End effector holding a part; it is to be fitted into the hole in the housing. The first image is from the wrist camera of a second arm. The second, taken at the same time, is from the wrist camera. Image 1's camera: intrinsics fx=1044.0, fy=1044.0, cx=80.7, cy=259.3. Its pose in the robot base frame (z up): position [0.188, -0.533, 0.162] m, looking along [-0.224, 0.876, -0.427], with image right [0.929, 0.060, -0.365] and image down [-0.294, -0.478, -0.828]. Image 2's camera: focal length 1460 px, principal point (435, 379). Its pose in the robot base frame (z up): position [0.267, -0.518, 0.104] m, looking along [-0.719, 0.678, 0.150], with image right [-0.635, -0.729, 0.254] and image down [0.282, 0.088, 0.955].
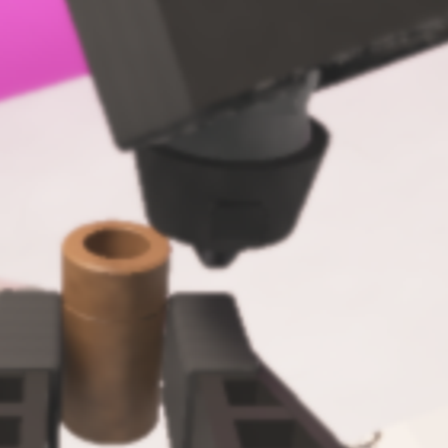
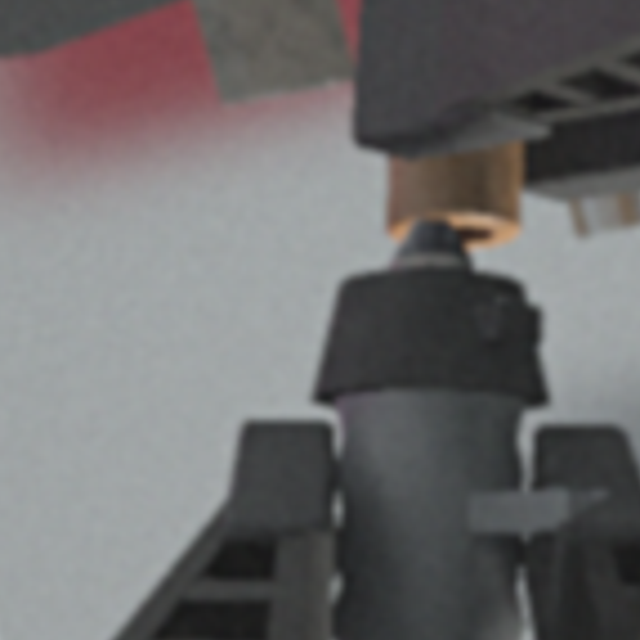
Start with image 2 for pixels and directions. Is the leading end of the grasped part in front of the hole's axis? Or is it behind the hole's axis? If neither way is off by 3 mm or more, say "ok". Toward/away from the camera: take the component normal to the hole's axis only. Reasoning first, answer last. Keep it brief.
Image 2: tip at (432, 222), hole at (452, 235)
Image 1: tip at (215, 263), hole at (116, 242)
Let g be the gap along the axis, d the offset away from image 2's camera, and s the offset to the right in image 2
s ≈ -1.8 mm
In image 2 it looks -1.0 mm out along the axis: 0.97 g + 0.24 d = -1.0
In image 1 it looks 10.3 mm across the axis (right is positive): -0.72 d - 0.69 s = 10.3
Solving: g = 2.1 mm, d = -12.6 mm
So: in front
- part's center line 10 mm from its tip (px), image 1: (224, 175)
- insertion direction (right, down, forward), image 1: [-0.02, 0.88, 0.48]
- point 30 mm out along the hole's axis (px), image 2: (449, 567)
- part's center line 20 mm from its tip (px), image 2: (429, 464)
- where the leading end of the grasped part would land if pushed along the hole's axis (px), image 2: (432, 199)
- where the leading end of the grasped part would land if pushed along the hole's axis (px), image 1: (213, 279)
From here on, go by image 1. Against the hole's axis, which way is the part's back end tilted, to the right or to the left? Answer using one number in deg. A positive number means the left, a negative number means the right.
0
